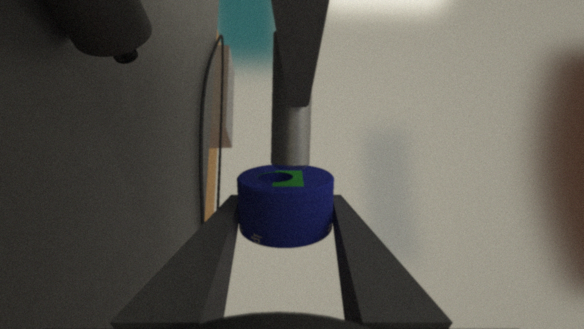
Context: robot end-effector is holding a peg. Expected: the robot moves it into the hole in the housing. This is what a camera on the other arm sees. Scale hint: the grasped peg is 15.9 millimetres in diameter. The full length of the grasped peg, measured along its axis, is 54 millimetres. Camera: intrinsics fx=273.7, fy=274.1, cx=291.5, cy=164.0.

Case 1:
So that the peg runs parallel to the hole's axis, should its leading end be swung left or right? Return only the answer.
right
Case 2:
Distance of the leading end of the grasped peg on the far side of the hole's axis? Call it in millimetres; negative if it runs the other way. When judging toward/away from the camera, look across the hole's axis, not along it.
-9
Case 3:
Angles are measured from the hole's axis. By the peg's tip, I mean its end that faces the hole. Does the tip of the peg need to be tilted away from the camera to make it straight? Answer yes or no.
yes
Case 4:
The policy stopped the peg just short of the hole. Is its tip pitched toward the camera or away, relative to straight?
Its tip is pitched toward the camera.
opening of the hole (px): (275,176)
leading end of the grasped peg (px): (289,168)
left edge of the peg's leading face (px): (275,167)
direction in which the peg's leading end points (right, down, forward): [-0.03, 0.99, 0.11]
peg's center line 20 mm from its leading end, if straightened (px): (289,118)
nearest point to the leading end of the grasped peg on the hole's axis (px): (274,162)
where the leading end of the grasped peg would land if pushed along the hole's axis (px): (290,183)
